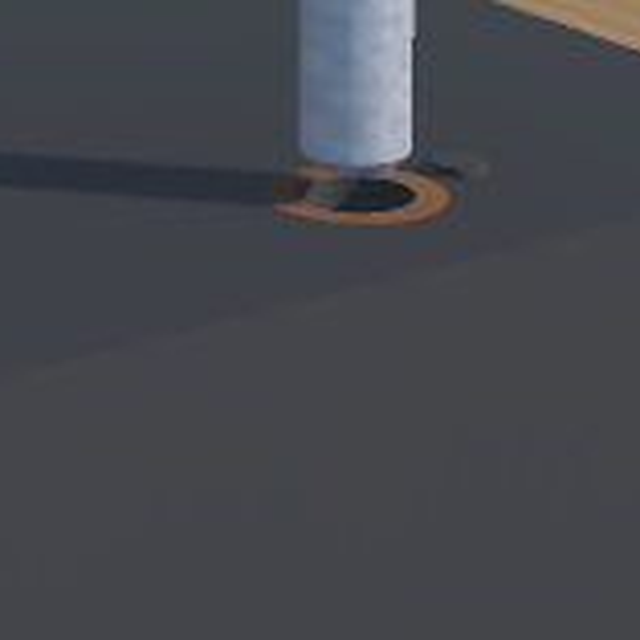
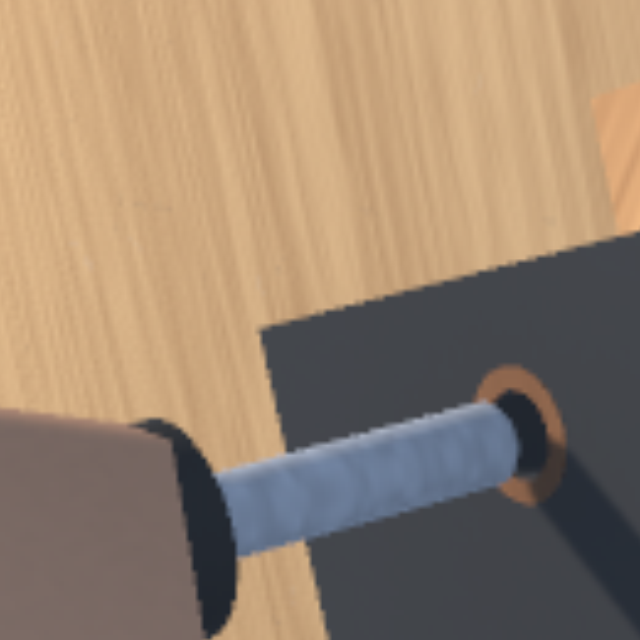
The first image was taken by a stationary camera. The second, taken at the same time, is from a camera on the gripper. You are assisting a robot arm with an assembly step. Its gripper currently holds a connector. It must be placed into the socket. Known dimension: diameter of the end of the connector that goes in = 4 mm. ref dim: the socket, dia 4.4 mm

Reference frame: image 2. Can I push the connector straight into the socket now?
Yes. It's lined up and straight, so guide it straight in.
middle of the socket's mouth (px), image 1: [354, 195]
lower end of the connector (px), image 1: [355, 164]
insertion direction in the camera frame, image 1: [-0.05, 0.91, 0.40]
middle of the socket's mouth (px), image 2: [519, 435]
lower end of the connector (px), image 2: [499, 440]
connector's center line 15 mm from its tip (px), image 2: [231, 514]
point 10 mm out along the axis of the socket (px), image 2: [344, 482]
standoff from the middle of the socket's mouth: 1 mm
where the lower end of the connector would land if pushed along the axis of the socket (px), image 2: [519, 435]
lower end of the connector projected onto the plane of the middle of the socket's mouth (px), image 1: [354, 195]
